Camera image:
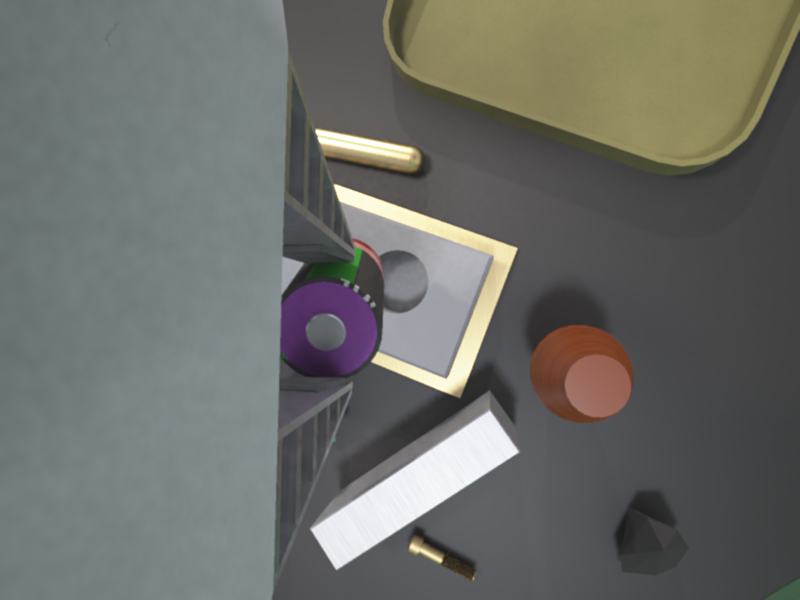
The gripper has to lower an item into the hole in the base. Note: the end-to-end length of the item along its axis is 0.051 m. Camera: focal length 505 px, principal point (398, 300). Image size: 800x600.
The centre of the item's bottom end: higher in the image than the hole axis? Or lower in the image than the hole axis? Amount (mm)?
Lower, 1.0 mm
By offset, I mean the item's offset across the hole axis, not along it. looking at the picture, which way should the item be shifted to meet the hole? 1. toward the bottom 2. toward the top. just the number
2
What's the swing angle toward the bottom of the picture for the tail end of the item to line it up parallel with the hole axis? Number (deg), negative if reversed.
-18
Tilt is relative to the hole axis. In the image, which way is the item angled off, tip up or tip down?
Tip up
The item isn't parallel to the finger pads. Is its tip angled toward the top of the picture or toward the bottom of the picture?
Up
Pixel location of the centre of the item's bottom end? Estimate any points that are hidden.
(344, 276)
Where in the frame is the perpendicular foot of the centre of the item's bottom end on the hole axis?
(366, 272)
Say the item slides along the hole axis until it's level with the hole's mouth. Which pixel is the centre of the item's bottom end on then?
(379, 284)
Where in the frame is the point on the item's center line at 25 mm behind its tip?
(337, 298)
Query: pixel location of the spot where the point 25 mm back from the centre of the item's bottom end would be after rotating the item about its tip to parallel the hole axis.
(319, 270)
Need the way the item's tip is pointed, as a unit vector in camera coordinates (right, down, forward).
[-0.02, -0.30, 0.95]
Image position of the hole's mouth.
(396, 281)
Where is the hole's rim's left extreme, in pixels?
(365, 282)
